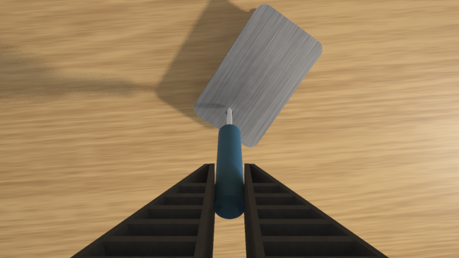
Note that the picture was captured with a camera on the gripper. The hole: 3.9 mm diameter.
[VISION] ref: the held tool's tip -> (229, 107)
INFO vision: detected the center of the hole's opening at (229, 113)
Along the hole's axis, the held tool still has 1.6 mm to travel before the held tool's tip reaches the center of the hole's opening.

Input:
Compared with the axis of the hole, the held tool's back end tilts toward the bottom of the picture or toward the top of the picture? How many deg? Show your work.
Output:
Leading end at (229, 107)
50 mm back along its center line: (229, 161)
If it were straight, that would be at (233, 131)
The difference has a component of 31.1 px toward the bottom of the picture
At about 2.52 px/mm, that's 31.1 / 2.52 = 12.3 mm
Its back end leans asin(12.3 / 50) = 14° that way, so its leading end points toward the top of the picture
So: down, 14°

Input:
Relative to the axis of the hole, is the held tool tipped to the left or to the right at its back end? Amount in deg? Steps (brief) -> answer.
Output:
Leading end at (229, 107)
50 mm back along its center line: (229, 161)
If it were straight, that would be at (233, 131)
The difference has a component of 4.0 px to the left
At about 2.63 px/mm, that's 4.0 / 2.63 = 1.5 mm
Its back end leans asin(1.5 / 50) = 2° that way, so its leading end points to the right
So: left, 2°

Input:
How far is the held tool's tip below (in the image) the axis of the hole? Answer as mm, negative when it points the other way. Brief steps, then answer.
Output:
Leading end at (229, 107), hole at (229, 113)
Gap along the axis ≈ 1.6 mm
Pushed straight in, it lands at (229, 107)
Its miss has a component of 5.8 px toward the top of the picture
Scale that way ≈ 1.84 px/mm
Offset = 5.8 / 1.84 = 3.2 mm
So: -3.2
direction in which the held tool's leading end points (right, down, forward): [0.00, -0.47, 0.88]
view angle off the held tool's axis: 24°
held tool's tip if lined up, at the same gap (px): (229, 113)
